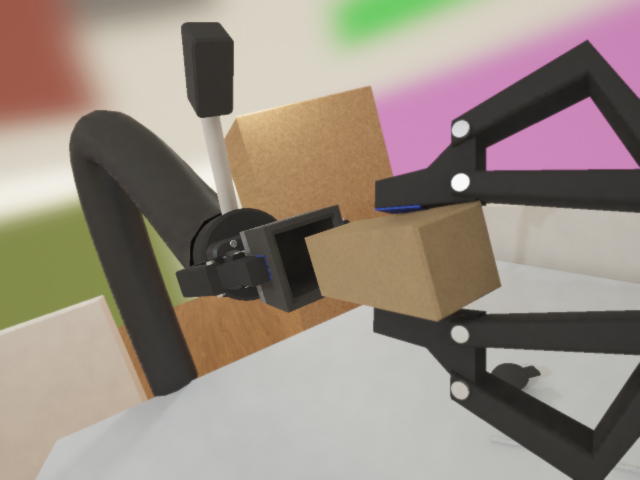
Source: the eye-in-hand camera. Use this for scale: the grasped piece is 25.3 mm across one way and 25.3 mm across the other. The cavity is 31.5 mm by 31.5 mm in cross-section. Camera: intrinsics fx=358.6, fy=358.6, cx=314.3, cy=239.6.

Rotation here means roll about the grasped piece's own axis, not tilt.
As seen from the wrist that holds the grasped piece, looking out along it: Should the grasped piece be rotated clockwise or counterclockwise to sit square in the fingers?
clockwise
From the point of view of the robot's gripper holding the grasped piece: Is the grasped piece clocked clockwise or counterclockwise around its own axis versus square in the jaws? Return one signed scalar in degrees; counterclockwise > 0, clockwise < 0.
19
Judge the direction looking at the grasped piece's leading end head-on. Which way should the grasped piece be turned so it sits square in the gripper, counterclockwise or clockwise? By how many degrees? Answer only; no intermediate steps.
counterclockwise, 19°
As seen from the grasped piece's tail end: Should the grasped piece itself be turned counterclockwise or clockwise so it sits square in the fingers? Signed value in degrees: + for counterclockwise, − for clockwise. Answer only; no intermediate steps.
-19
